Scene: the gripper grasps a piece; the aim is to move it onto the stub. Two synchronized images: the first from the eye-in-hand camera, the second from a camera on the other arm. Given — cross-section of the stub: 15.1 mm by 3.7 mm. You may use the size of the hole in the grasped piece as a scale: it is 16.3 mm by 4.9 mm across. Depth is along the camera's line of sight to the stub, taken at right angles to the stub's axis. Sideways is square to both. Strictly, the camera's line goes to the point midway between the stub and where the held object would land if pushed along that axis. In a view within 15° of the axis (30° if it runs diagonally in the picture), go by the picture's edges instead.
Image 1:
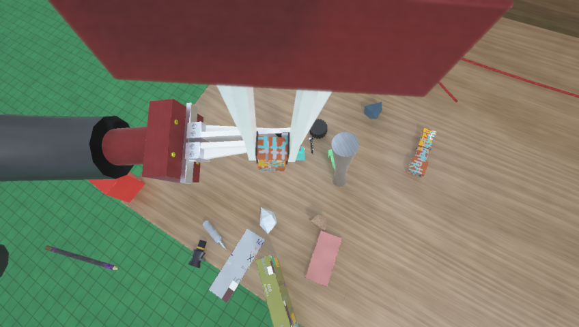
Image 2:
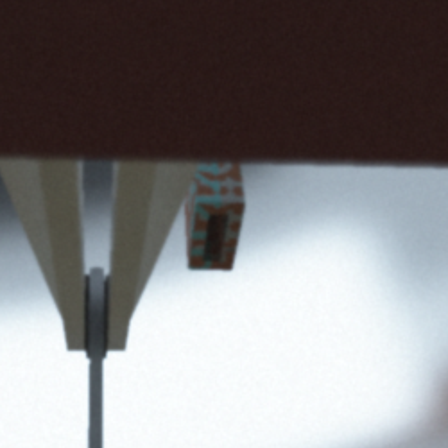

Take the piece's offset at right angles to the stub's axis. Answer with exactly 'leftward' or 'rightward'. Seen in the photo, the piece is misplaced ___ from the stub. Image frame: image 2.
rightward

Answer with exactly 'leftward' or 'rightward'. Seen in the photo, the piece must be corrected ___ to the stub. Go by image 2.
leftward

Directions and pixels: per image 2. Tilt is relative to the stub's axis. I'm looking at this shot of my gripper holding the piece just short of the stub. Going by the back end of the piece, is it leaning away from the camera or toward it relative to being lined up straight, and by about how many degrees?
Away from the camera, 10°

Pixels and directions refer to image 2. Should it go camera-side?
No.
